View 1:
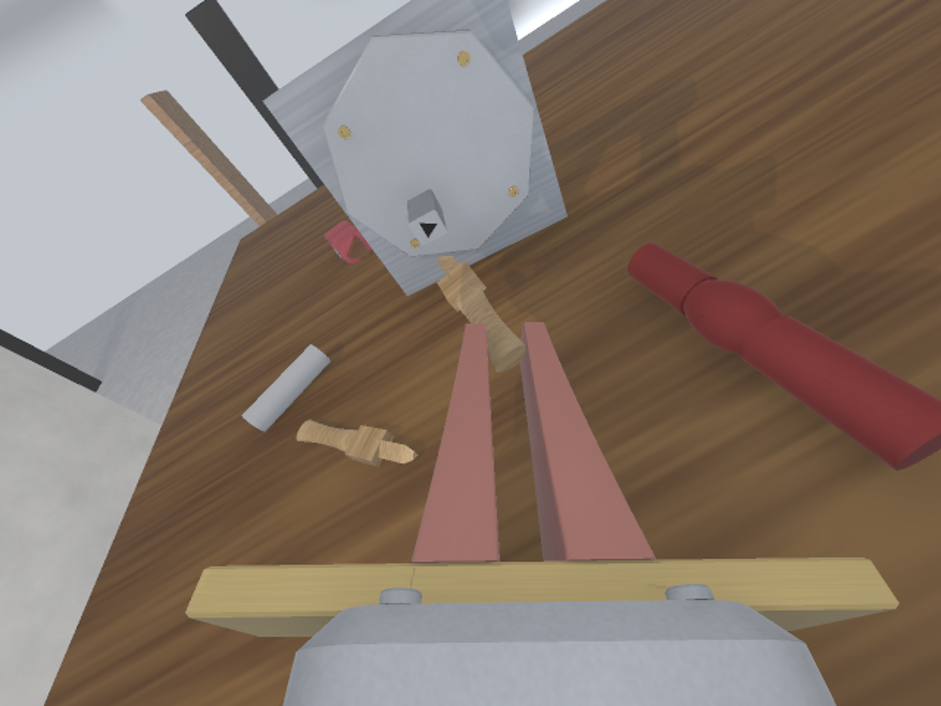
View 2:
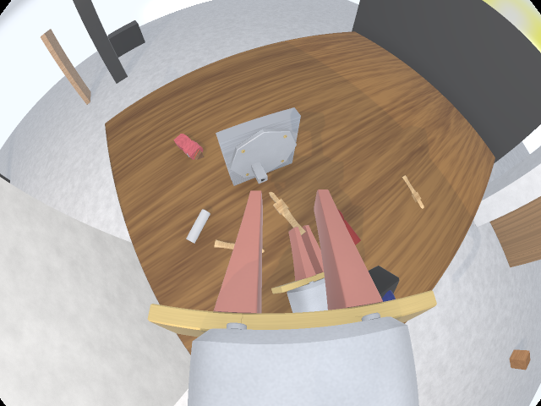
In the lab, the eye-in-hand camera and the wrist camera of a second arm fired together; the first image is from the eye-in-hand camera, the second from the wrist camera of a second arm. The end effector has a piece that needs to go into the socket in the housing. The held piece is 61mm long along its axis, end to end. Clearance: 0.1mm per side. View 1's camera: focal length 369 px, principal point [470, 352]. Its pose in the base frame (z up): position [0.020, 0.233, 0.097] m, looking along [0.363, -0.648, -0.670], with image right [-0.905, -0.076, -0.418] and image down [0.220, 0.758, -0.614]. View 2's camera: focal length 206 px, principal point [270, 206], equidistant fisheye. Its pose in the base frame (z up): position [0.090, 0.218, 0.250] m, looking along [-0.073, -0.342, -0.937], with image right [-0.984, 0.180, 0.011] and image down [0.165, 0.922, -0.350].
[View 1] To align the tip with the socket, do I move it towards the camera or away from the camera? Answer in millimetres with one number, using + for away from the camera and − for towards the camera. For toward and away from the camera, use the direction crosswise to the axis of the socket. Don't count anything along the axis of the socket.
-5
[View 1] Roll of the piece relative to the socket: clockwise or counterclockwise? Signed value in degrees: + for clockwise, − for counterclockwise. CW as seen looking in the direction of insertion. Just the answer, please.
-8.0
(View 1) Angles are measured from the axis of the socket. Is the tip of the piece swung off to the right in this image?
No.
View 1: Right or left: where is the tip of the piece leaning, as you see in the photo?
left
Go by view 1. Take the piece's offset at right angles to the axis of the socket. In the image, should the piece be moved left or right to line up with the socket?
Left
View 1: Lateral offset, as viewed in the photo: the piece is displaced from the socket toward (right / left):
Right
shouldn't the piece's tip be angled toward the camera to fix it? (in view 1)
yes
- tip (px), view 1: [442, 258]
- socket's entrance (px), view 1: [428, 228]
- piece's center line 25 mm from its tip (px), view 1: [464, 290]
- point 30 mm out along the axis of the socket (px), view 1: [434, 268]
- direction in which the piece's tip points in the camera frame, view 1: [-0.33, -0.59, 0.74]
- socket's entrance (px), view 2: [263, 180]
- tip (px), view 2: [269, 192]
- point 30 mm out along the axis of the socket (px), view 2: [273, 201]
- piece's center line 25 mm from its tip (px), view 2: [282, 209]
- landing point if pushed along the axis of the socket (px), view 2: [264, 181]
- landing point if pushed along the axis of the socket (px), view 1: [438, 239]
